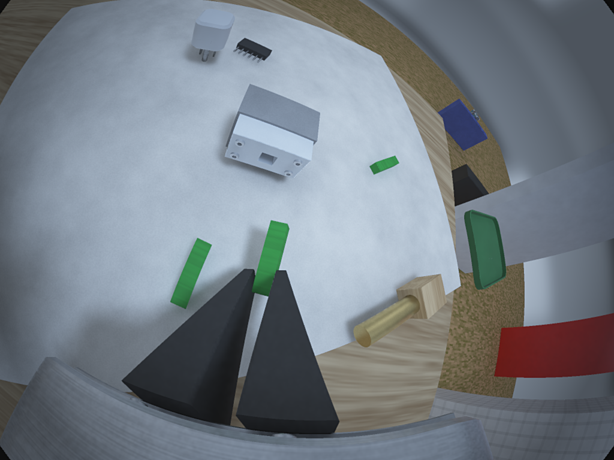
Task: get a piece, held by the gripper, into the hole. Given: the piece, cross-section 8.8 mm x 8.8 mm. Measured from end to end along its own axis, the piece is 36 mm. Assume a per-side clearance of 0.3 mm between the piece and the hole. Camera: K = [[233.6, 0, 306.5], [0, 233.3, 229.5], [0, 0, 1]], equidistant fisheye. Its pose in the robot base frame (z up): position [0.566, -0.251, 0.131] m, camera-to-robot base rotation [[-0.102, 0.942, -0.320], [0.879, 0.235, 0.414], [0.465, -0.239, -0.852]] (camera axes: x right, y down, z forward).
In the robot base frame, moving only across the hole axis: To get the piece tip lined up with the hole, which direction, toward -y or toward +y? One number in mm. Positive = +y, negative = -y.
-12.8
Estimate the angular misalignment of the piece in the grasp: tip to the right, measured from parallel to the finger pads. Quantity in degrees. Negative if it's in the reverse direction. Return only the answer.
12
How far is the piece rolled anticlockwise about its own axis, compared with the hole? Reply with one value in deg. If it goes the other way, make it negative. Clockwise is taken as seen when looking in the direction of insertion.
28
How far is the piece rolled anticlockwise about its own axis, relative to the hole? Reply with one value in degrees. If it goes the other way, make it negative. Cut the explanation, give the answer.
28
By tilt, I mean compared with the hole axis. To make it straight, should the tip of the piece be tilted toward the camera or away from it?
The tip should be tilted 6° away from the camera.
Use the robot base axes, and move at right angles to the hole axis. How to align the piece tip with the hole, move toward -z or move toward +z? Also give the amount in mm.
-z, 4.0 mm
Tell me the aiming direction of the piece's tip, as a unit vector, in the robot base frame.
[-0.99, 0.08, 0.12]
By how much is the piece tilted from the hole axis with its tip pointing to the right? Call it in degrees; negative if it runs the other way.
6
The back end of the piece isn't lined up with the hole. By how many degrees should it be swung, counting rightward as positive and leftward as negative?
+6°
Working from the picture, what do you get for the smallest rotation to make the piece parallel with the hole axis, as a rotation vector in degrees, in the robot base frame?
[0, -7, 5]
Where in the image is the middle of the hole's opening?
(267, 159)
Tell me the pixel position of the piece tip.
(280, 224)
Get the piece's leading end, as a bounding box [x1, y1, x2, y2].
[270, 219, 289, 228]
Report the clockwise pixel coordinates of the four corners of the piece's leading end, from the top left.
(270, 219), (288, 223), (289, 228), (273, 224)
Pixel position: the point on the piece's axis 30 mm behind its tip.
(265, 282)
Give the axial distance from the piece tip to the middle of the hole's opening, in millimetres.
37.8 mm
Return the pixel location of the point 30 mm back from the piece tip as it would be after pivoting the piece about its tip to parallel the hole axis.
(272, 283)
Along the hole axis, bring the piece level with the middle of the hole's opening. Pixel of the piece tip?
(290, 162)
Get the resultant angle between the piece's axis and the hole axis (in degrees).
9°
